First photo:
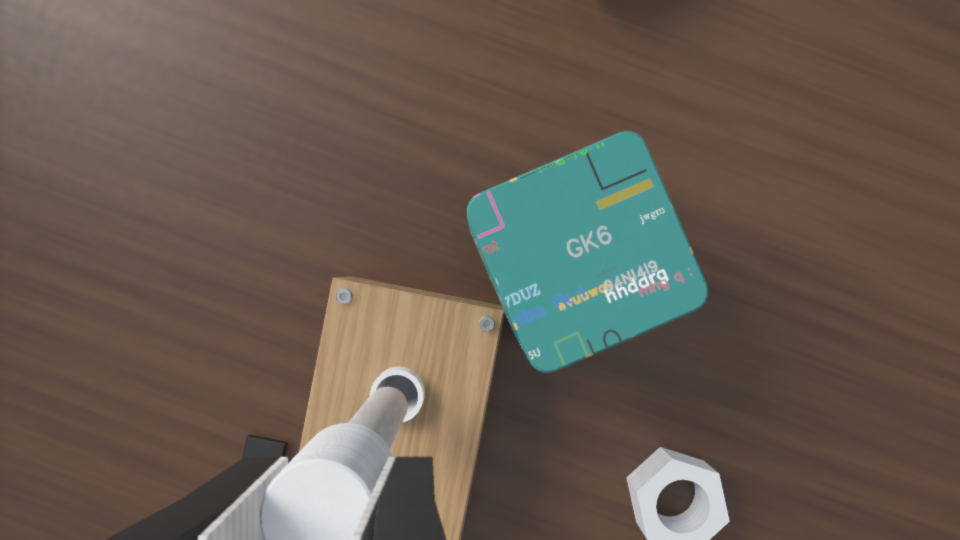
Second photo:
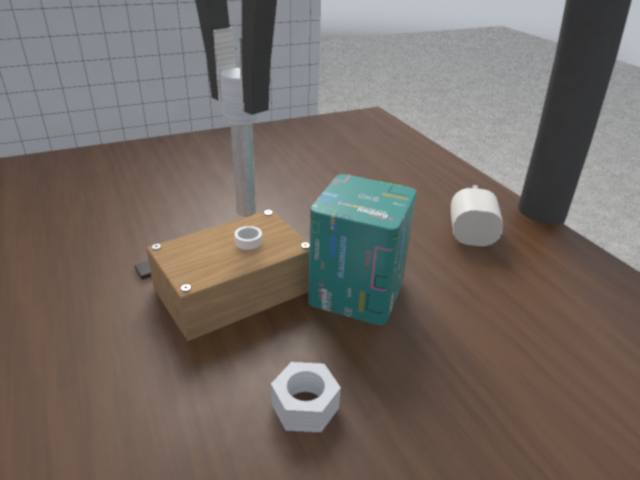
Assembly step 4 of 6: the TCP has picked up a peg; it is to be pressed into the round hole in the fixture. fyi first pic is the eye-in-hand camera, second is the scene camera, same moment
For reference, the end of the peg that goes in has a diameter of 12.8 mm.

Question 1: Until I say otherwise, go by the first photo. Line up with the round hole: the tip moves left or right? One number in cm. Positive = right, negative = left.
0.07
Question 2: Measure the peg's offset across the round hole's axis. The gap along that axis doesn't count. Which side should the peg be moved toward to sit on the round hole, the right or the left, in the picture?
right
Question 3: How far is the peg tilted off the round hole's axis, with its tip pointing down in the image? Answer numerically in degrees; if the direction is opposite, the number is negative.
0
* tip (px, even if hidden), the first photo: (387, 406)
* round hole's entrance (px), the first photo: (396, 396)
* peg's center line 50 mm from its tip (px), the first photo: (359, 451)
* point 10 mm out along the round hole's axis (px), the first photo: (392, 402)
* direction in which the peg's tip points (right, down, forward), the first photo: [0.00, 0.00, 1.00]
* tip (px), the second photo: (246, 212)
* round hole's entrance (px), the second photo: (248, 233)
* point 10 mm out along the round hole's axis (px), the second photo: (247, 220)
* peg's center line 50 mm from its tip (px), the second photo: (242, 141)
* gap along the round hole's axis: 1.63 cm
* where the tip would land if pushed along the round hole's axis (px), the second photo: (247, 232)
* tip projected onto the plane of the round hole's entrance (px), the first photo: (394, 396)
